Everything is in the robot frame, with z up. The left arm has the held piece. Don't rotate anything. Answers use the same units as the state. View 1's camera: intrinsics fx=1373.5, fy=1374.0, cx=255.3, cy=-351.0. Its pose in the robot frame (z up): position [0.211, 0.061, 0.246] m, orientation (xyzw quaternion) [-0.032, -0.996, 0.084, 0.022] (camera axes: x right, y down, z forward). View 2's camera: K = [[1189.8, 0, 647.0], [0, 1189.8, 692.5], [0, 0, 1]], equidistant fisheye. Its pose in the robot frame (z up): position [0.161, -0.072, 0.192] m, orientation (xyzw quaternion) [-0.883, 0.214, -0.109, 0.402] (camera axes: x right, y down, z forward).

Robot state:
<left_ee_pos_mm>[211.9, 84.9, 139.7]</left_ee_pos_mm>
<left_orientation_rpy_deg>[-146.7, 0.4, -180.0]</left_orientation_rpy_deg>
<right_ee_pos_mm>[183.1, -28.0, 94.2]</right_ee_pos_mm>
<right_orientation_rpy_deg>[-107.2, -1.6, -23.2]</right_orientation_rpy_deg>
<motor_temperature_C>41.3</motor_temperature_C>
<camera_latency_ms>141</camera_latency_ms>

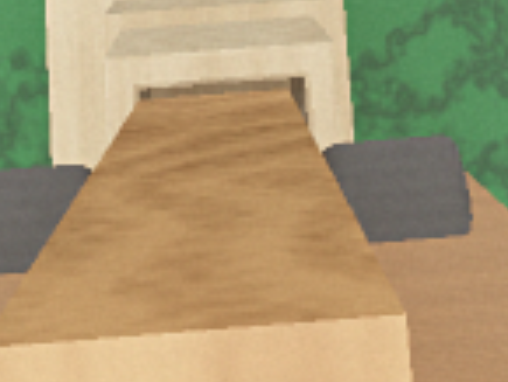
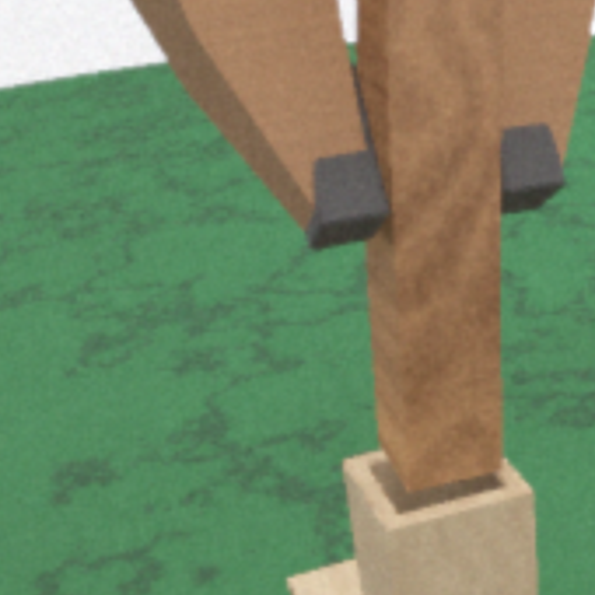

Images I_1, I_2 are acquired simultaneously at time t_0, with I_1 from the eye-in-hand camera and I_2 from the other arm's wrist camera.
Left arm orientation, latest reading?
[-146.7, 0.4, -180.0]

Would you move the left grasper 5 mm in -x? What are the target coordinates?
[206.9, 84.9, 139.7]
